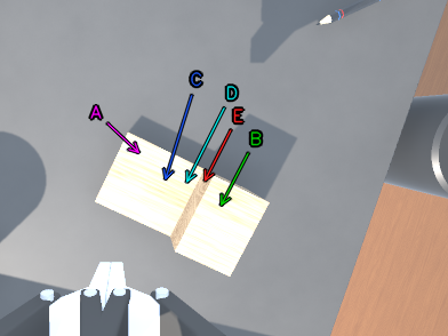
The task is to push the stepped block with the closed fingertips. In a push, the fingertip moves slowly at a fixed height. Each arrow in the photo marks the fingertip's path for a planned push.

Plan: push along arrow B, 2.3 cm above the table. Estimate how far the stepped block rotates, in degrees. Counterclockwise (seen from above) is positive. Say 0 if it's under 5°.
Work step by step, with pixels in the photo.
The push goes from (248, 153) to (221, 204).
In the photo, it goes mostly down.
The center of mass is at (193, 207).
The push's line passes right of the center of mass.
Pushing down, right of the center of mass, turns it clockwise.
Answer: -17
